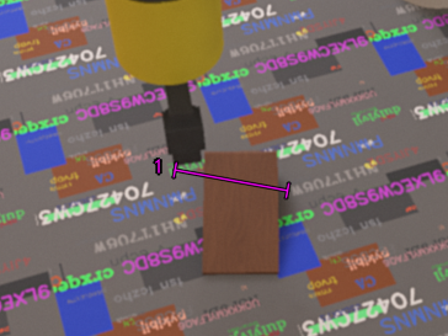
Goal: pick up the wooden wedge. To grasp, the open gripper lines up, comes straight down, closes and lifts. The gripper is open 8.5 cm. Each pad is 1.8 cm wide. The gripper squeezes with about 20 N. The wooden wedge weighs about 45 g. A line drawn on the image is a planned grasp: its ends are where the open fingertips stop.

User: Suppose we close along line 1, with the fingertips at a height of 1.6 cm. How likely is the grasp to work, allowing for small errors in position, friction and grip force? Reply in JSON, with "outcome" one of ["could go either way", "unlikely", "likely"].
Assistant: {"outcome": "likely"}
